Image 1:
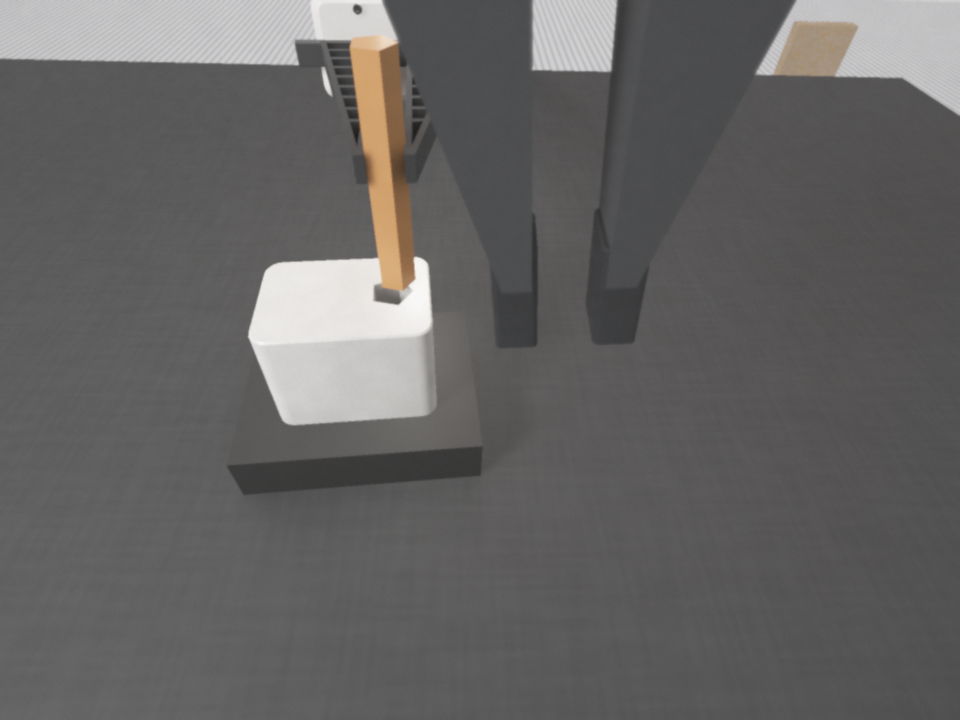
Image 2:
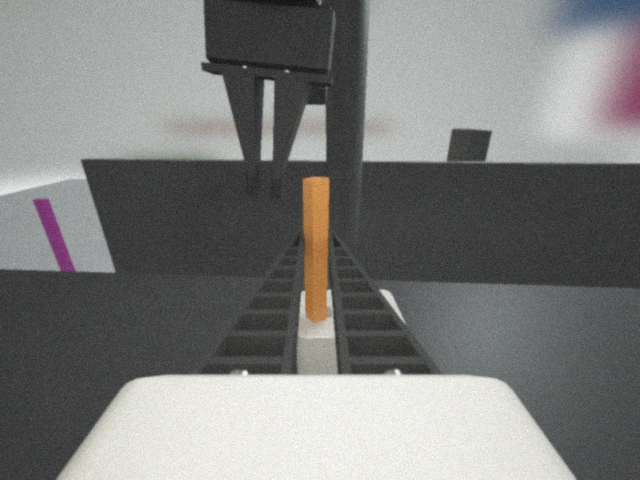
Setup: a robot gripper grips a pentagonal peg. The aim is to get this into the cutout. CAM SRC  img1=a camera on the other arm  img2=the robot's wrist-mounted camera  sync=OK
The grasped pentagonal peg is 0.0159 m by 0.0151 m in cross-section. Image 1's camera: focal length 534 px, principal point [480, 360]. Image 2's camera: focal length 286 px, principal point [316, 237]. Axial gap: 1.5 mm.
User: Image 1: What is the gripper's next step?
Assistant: Move the pentagonal peg 3.3 mm left and 6.1 mm closer to the camera. Then slide it straight in.
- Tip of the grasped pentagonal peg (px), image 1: [397, 280]
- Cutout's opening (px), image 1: [391, 291]
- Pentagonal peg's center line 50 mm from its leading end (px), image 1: [386, 178]
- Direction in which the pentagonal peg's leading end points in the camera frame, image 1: [-0.03, 0.68, 0.73]
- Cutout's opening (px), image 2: [320, 311]
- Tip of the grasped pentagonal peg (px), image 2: [316, 315]
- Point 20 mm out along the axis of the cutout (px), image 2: [320, 288]
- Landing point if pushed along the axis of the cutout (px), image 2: [316, 317]
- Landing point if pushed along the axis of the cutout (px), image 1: [397, 282]
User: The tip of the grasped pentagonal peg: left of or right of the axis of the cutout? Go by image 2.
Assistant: Left
